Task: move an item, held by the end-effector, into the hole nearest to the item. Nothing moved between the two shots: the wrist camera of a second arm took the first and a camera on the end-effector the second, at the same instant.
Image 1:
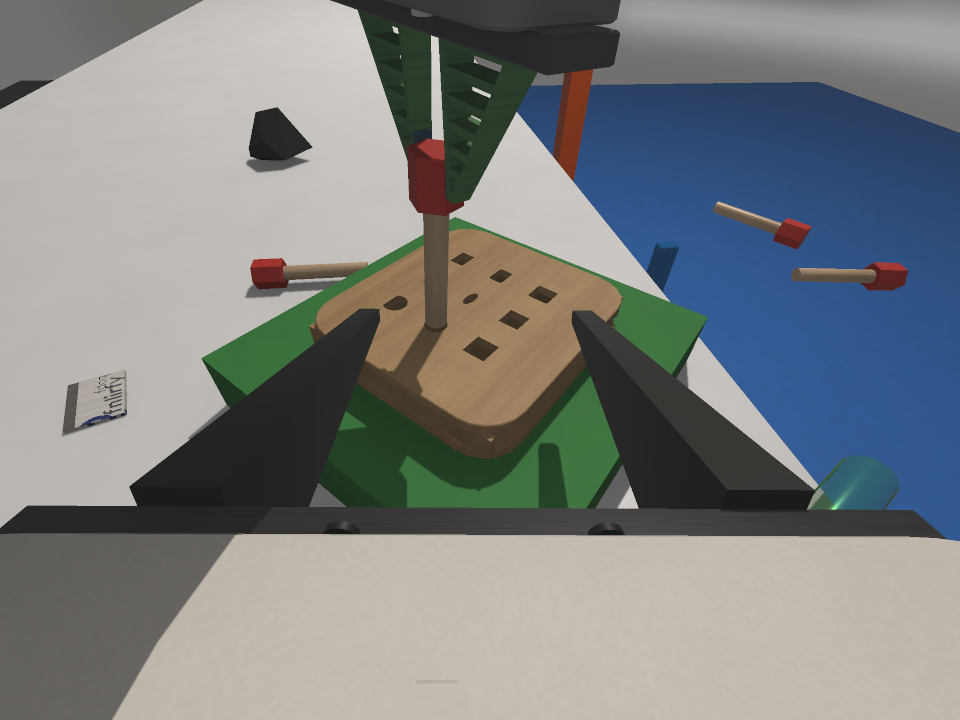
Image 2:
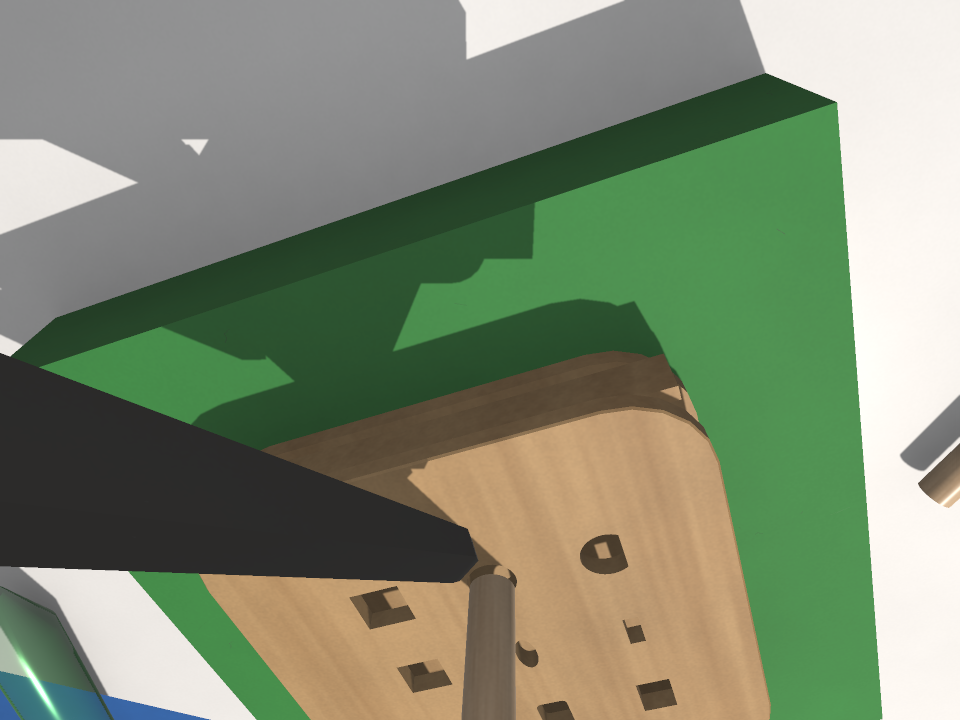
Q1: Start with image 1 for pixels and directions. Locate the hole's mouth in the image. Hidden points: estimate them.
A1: x=435, y=324
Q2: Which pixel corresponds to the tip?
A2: x=436, y=321
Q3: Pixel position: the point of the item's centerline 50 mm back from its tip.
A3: x=436, y=208
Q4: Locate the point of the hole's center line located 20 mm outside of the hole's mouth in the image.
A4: x=434, y=284
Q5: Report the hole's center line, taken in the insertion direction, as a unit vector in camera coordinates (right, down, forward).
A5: [-0.03, 0.72, 0.69]
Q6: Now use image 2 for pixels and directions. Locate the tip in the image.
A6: x=492, y=589
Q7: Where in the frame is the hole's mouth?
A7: x=492, y=582
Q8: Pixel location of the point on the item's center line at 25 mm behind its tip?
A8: x=488, y=711
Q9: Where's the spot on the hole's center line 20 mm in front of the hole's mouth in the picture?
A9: x=493, y=672
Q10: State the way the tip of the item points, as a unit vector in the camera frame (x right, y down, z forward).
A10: [0.04, -0.53, 0.85]
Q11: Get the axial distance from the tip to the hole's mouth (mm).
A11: 2 mm
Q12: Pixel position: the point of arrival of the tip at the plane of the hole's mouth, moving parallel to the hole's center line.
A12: x=492, y=582
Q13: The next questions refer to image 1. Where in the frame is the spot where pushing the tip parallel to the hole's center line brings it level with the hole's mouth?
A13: x=436, y=324
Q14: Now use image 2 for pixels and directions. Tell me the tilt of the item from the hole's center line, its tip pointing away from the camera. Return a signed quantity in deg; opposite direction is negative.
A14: -1
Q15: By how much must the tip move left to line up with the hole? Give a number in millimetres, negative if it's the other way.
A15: 0
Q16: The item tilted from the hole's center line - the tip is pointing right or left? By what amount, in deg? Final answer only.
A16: Right, 2 degrees
